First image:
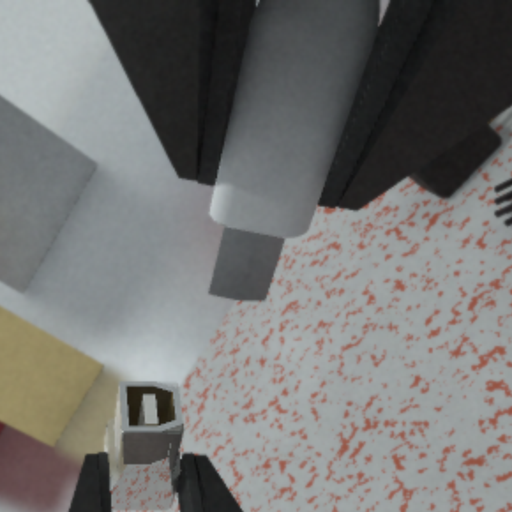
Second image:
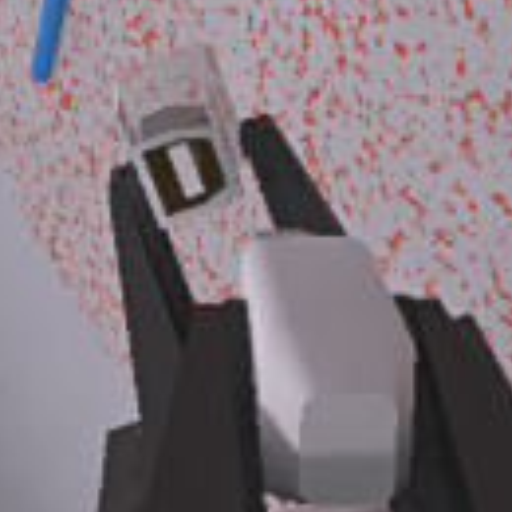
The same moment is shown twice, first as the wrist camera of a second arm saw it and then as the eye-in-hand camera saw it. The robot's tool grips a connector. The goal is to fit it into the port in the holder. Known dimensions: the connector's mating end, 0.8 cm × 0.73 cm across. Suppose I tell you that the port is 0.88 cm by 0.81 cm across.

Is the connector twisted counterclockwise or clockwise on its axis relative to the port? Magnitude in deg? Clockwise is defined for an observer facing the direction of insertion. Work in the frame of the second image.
clockwise, 19 degrees
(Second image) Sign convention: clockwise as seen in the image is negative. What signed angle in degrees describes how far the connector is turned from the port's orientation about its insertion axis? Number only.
-19
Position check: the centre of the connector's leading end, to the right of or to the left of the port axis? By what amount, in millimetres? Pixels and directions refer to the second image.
right, 8.9 mm
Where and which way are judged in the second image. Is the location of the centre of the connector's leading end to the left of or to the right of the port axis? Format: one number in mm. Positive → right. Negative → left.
8.9
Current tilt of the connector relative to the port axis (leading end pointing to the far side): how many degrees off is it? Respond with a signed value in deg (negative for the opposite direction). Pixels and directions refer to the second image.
6
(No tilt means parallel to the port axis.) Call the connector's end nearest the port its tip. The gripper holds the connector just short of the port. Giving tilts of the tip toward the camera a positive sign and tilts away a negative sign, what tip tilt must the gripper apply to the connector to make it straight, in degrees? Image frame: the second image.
+6°
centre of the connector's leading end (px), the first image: (240, 284)
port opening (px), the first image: (150, 405)
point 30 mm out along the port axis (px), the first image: (175, 272)
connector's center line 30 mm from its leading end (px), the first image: (309, 40)
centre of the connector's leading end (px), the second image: (291, 268)
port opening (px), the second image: (186, 173)
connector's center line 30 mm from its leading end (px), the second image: (331, 398)
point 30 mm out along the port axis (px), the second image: (200, 286)
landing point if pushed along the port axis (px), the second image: (262, 160)
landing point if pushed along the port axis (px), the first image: (202, 413)
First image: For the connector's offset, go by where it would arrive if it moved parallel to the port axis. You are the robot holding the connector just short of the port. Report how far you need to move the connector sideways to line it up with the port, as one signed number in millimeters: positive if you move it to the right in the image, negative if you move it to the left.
-8.8 mm
